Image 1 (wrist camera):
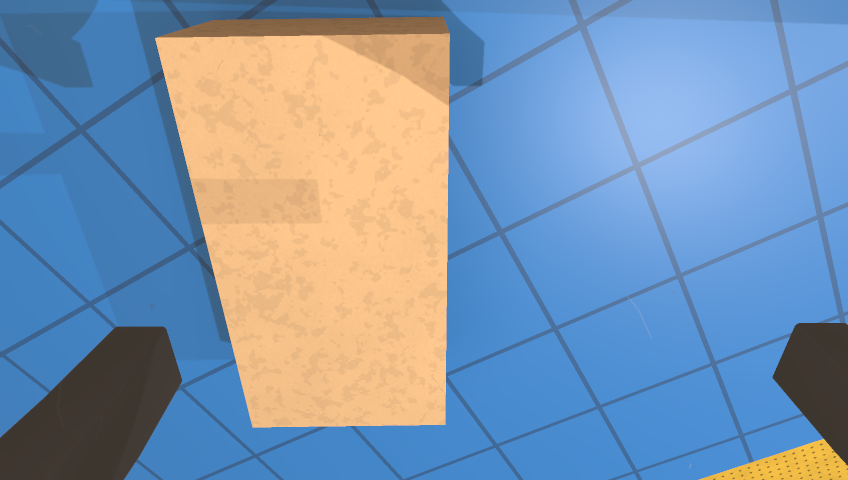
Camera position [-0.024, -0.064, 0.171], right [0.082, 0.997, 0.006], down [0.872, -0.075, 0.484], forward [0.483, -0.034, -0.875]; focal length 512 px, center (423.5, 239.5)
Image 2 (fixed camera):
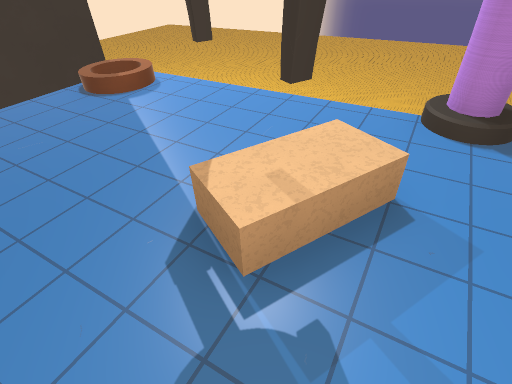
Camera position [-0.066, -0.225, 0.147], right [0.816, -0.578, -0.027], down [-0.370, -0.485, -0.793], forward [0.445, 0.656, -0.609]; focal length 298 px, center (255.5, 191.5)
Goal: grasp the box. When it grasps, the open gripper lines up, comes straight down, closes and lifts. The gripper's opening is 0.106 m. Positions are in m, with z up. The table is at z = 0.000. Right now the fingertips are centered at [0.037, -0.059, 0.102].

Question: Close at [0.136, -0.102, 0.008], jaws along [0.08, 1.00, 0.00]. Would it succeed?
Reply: No.
